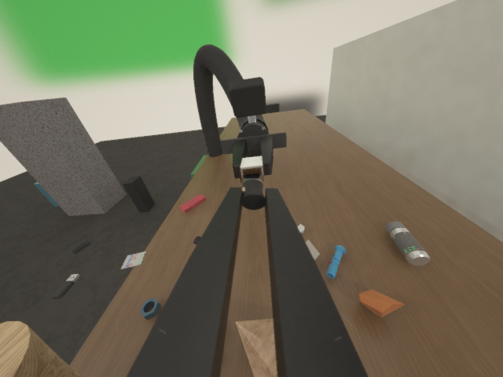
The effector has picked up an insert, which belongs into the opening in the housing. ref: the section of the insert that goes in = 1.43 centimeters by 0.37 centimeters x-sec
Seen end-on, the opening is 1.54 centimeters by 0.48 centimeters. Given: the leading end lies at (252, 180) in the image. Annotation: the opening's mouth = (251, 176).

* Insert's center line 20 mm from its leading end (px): (253, 191)
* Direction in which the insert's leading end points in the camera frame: [-0.02, -0.45, 0.89]
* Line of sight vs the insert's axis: 24 degrees
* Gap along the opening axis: 11.7 mm
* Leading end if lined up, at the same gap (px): (251, 182)
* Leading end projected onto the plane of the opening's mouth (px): (252, 175)

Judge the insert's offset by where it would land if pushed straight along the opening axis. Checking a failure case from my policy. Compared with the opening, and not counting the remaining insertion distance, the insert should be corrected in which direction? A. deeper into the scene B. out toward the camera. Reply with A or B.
A

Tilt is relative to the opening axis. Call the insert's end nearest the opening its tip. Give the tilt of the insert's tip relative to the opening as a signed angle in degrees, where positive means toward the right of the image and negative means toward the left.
-3°

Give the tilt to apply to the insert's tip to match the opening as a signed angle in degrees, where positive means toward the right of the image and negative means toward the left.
+3°

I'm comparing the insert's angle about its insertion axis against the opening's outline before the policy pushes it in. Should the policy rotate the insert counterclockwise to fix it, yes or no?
Yes.
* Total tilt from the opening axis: 3 degrees
